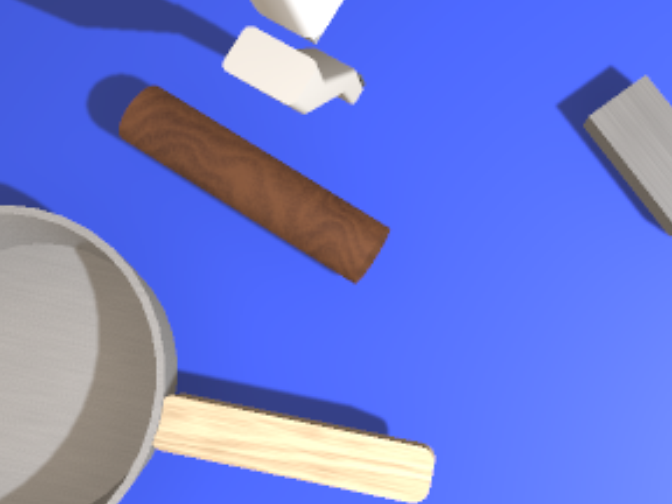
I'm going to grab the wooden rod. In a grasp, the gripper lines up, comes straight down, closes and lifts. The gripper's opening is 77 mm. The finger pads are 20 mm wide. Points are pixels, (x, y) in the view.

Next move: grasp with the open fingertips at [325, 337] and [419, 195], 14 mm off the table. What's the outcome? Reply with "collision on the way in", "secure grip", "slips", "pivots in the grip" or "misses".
secure grip
